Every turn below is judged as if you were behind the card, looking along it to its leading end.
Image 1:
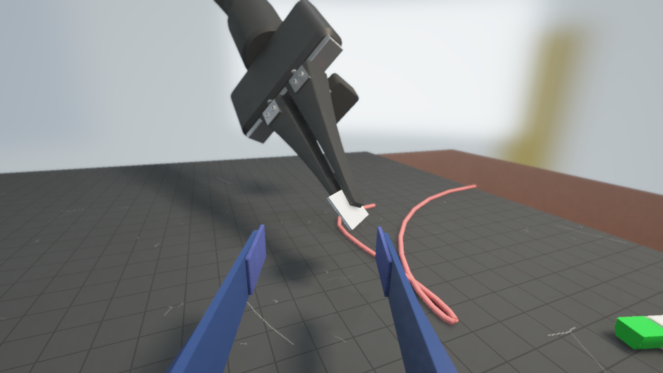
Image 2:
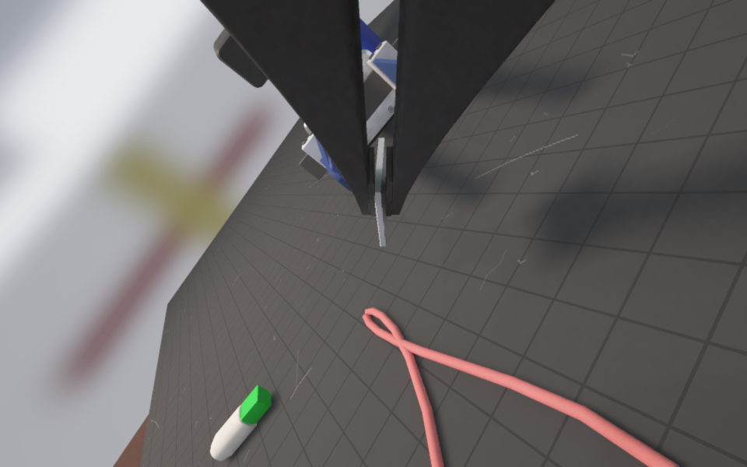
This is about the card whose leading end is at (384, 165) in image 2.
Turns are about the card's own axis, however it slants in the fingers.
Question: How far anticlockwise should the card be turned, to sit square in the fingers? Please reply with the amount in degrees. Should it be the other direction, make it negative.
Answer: -5
